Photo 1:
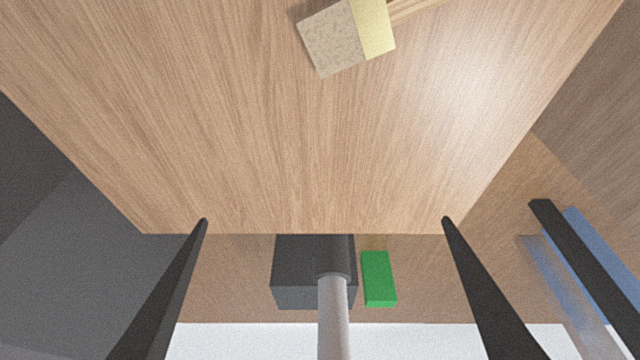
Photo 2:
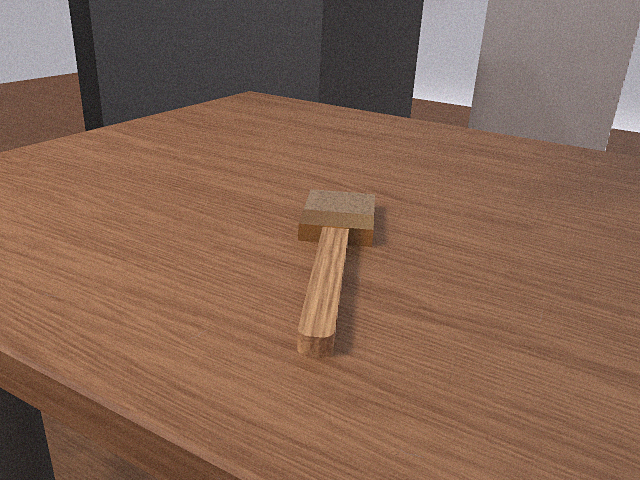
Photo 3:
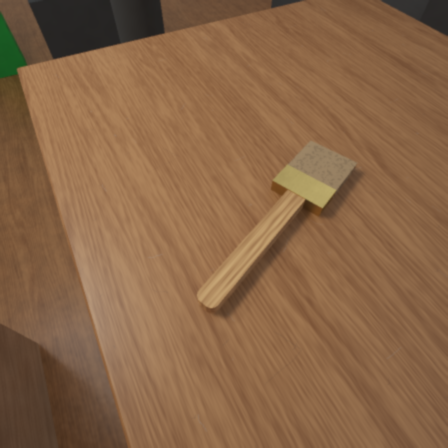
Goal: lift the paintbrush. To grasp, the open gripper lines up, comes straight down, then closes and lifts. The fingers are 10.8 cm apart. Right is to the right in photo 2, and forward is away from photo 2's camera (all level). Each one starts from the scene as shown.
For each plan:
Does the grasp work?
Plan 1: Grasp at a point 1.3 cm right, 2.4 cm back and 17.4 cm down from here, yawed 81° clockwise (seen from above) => Yes
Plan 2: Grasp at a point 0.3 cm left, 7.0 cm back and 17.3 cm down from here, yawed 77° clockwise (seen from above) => Yes
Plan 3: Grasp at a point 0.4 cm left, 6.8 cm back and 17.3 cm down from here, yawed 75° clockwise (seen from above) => Yes
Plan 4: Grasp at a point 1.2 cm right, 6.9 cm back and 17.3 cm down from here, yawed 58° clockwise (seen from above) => Yes
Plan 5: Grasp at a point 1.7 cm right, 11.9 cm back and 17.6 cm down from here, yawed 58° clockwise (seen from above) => Yes
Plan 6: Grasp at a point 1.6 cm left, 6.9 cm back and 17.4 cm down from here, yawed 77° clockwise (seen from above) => Yes
